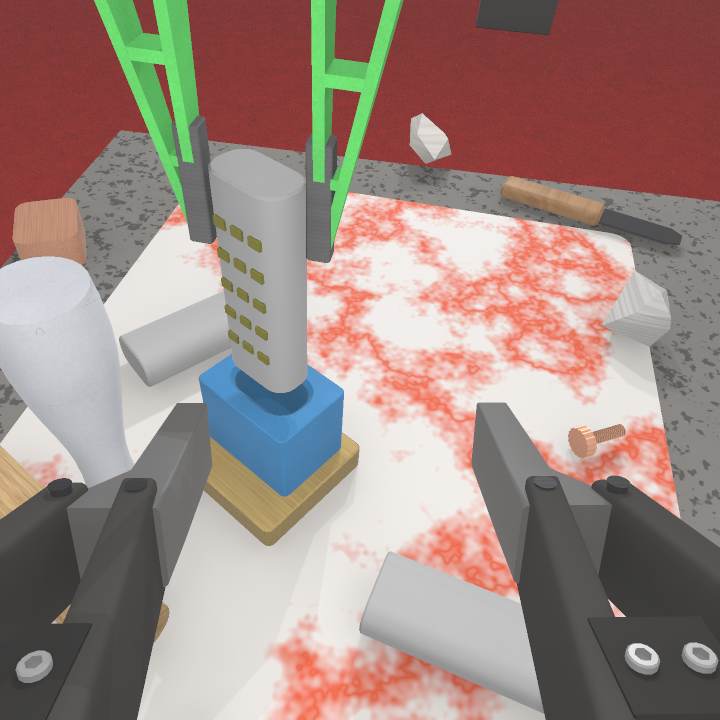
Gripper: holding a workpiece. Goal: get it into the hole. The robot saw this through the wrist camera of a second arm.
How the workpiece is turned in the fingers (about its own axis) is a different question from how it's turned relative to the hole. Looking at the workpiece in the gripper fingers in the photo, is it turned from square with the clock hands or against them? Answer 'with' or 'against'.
with

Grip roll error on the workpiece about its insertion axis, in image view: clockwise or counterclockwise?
clockwise

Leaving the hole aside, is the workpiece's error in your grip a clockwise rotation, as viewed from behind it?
Yes
